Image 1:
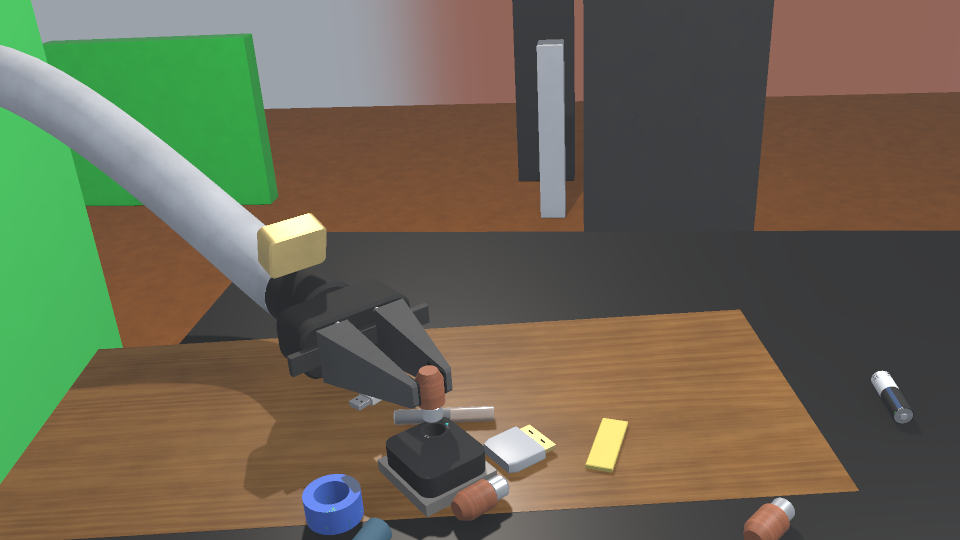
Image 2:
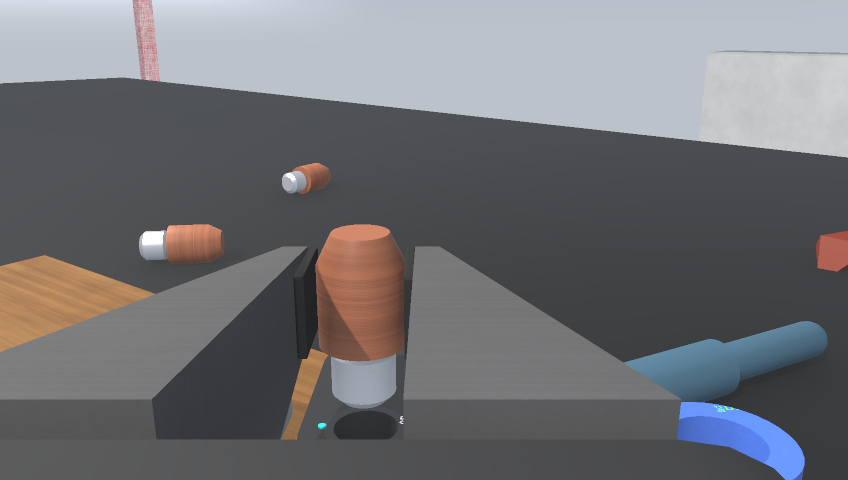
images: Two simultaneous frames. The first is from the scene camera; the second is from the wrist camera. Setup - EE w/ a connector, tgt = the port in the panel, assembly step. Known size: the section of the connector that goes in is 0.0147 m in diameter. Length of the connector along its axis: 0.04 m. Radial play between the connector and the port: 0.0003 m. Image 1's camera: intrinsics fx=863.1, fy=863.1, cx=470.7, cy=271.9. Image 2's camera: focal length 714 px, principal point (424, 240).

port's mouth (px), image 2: (365, 427)
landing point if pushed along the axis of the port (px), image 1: (433, 429)
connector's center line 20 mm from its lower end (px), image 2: (362, 317)
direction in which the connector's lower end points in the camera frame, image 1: [0.06, 0.90, 0.43]
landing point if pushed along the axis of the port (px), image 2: (365, 430)
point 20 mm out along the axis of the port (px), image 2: (363, 350)
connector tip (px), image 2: (364, 397)
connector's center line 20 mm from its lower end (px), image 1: (430, 394)
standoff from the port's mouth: 9 mm

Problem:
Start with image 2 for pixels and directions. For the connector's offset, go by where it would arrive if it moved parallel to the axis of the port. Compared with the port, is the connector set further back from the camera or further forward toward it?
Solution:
Further forward
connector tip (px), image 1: (432, 418)
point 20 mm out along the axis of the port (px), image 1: (432, 406)
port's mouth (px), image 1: (434, 429)
